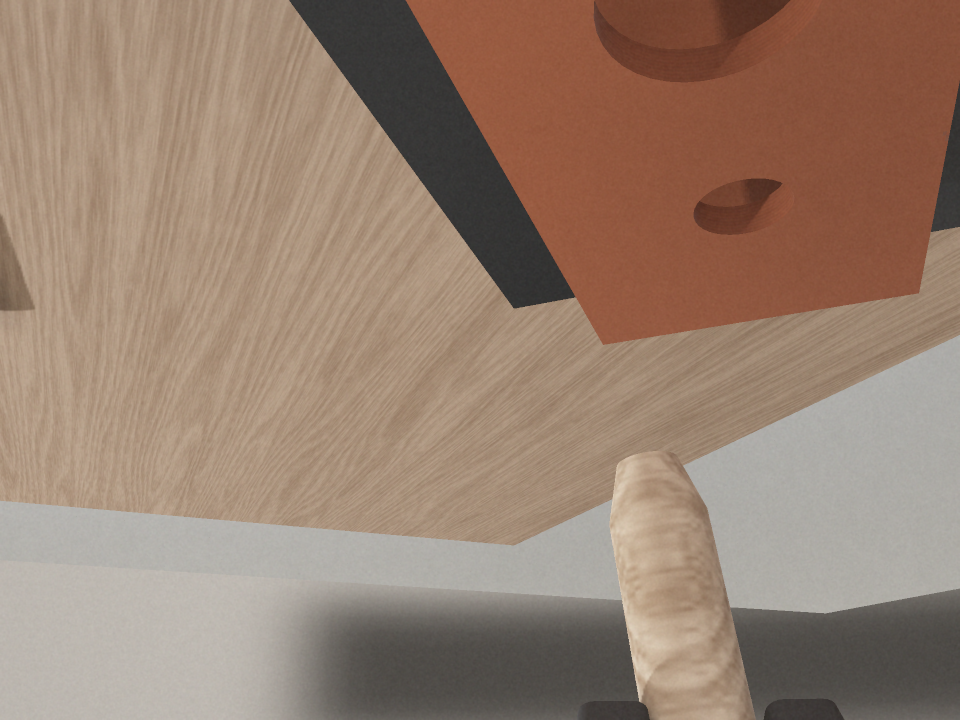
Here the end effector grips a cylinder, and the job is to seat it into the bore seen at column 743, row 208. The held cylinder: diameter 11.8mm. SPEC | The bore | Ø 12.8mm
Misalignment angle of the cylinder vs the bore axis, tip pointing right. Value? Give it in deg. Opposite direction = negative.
-6
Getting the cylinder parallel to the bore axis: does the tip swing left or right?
Right
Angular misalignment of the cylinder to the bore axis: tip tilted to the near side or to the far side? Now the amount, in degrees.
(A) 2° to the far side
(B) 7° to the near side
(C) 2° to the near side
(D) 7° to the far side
A
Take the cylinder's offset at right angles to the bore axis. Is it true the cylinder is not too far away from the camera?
No
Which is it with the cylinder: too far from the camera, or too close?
Too far from the camera, 3.9 mm.
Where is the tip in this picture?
[647, 462]
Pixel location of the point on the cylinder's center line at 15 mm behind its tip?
[671, 583]
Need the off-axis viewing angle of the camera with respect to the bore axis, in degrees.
57
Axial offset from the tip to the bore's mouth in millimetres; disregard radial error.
32.1 mm
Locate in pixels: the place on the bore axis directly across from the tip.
[781, 440]
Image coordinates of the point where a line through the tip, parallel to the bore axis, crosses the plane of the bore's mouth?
[626, 242]
